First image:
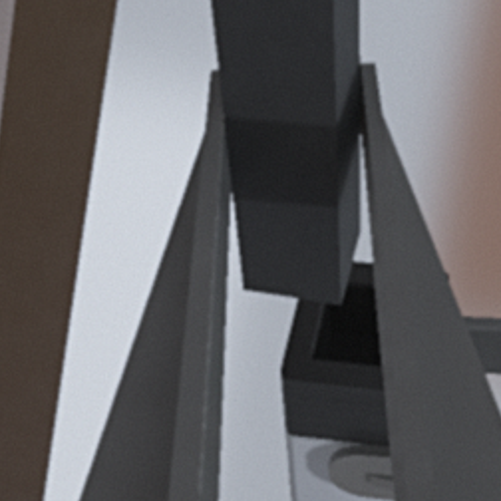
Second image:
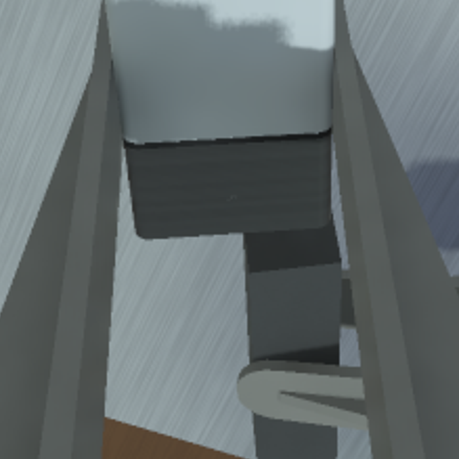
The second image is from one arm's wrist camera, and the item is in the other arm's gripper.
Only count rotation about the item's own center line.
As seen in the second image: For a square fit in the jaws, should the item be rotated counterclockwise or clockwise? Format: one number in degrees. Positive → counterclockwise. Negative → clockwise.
-15
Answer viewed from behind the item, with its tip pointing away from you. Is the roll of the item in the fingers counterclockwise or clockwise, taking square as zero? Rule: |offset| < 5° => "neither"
clockwise
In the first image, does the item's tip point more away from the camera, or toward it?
away
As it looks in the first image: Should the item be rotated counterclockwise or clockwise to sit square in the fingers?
counterclockwise
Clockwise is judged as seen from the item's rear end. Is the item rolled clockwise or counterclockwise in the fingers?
clockwise
